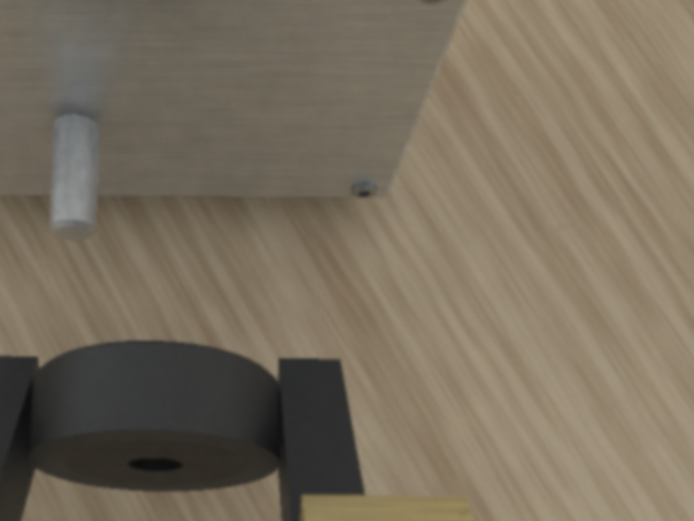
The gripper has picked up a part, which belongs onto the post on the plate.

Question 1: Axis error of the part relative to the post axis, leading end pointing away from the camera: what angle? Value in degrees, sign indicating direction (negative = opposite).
+6

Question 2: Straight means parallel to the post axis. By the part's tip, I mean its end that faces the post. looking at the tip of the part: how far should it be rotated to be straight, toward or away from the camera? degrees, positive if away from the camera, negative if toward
-6°

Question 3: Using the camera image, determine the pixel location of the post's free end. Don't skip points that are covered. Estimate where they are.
[72, 233]

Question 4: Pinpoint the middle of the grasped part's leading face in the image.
[157, 383]

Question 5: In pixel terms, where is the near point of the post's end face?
[72, 226]

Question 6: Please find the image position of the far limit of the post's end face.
[73, 240]

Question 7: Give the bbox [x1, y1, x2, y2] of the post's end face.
[54, 226, 91, 240]

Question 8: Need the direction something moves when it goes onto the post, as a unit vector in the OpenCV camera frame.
[0.00, -0.98, 0.20]

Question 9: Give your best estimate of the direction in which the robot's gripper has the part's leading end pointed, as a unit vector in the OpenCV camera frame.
[0.00, -0.95, 0.31]

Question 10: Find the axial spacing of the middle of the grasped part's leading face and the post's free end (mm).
24 mm

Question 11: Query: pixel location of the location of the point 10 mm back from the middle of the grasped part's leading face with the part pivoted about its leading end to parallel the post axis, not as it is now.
[156, 447]

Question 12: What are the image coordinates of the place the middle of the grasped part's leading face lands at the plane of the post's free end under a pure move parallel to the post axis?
[160, 239]

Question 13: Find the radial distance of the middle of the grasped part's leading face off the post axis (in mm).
14 mm
